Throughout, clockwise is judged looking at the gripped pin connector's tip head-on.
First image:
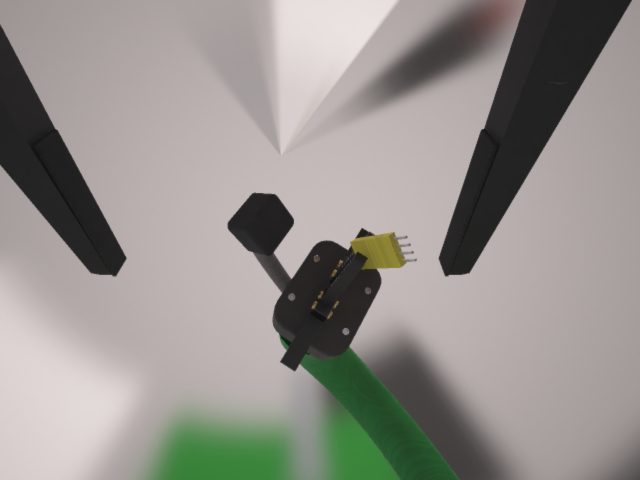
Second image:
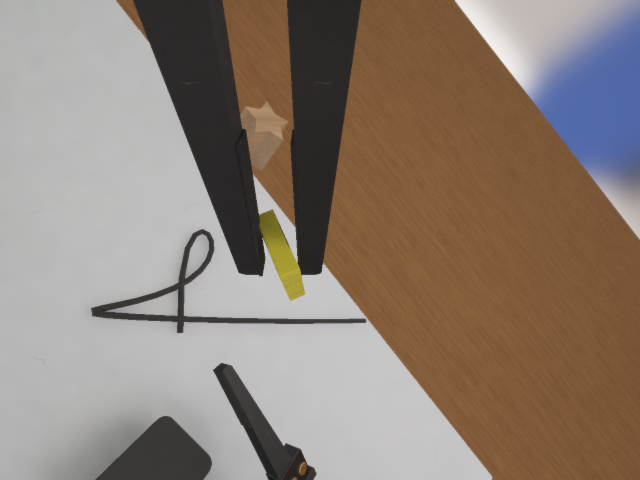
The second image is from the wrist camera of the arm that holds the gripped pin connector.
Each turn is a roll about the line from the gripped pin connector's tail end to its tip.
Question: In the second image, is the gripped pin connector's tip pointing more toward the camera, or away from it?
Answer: Away
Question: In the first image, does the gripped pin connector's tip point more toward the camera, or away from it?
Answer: Toward
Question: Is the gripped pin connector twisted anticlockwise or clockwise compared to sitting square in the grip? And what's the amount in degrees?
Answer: 24° clockwise
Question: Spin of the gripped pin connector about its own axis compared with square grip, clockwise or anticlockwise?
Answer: Clockwise
